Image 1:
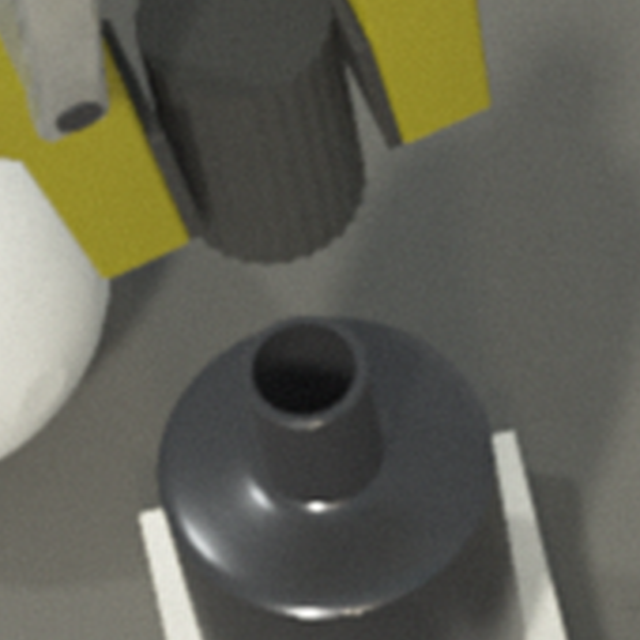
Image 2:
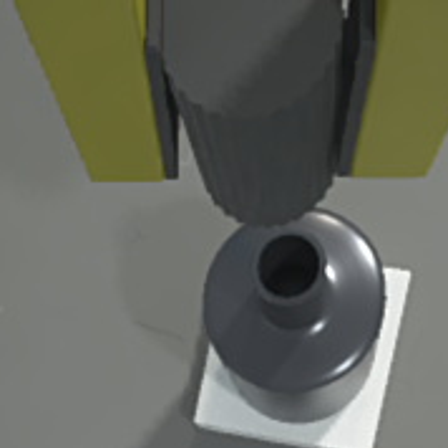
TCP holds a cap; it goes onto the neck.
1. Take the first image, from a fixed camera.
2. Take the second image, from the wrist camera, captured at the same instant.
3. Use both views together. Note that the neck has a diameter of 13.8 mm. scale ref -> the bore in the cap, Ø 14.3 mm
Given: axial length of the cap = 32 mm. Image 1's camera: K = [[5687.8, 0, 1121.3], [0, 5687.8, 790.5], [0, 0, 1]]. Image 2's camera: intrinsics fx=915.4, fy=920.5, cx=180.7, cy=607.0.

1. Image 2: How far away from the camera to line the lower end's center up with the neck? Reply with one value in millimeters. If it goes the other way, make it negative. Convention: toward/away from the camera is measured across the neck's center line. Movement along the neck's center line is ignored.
-1.9
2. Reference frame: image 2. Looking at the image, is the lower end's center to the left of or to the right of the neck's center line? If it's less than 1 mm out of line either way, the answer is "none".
none
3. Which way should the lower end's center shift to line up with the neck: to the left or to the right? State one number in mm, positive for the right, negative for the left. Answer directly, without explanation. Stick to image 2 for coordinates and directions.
+0.4
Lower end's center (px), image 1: (272, 183)
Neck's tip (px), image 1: (304, 369)
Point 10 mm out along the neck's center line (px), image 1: (293, 324)
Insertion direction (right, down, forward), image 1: [-0.02, 0.41, 0.91]
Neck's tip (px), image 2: (288, 266)
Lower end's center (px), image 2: (269, 156)
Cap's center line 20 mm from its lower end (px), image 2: (258, 80)
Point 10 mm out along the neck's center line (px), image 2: (285, 247)
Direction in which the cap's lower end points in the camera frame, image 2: [0.16, -0.05, 0.99]
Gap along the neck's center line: 41.6 mm
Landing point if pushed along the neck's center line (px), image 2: (284, 256)
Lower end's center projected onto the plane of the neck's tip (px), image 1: (316, 380)
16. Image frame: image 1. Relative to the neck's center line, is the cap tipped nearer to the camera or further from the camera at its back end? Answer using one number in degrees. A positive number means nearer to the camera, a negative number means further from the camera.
0
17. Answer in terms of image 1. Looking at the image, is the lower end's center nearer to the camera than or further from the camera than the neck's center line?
Nearer
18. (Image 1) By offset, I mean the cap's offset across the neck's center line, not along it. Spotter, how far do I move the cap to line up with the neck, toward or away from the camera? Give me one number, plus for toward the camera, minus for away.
-1.6 mm
